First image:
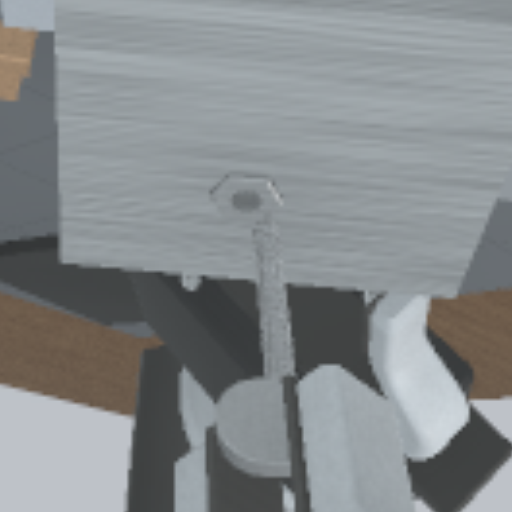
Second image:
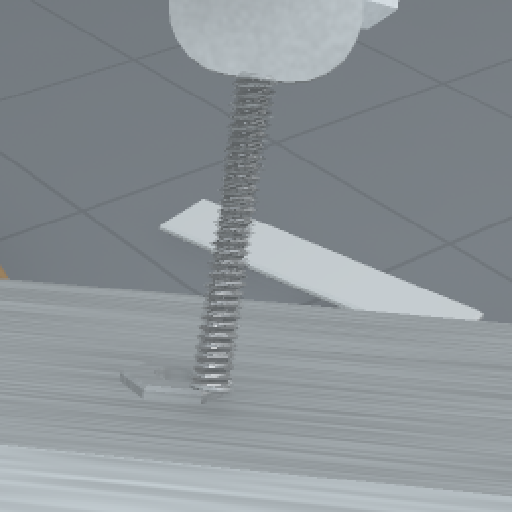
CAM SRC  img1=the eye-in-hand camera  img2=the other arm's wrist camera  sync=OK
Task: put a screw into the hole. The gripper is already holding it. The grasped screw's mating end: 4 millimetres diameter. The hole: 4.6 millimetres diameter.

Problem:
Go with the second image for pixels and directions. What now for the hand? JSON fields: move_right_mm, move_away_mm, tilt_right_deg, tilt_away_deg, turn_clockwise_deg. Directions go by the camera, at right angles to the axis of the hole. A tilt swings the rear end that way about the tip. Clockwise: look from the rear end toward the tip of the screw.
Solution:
{"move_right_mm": -3.2, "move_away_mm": 5.5, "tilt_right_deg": -4, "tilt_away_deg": -10, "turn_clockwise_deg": 0}

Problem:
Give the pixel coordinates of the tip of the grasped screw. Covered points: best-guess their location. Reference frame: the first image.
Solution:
(265, 228)

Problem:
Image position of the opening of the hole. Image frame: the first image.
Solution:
(246, 201)

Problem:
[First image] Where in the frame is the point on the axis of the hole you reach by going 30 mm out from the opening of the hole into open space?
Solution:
(241, 395)

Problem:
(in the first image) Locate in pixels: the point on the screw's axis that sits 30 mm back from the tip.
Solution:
(282, 398)

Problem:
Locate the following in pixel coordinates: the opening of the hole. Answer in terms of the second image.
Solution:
(177, 374)

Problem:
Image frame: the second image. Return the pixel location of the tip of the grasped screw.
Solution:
(209, 389)

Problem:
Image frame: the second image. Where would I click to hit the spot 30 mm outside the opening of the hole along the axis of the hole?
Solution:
(202, 49)

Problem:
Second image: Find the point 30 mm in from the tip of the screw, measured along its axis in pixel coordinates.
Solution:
(259, 54)

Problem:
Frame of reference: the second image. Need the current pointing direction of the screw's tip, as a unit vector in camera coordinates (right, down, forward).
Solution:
[-0.13, 0.98, 0.18]

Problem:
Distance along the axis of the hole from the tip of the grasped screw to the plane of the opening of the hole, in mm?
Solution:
0.5 mm

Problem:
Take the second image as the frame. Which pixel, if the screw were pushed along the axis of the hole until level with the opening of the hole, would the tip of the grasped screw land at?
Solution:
(209, 394)

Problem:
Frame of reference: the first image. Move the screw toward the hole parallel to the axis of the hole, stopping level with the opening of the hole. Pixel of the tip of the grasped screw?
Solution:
(265, 226)
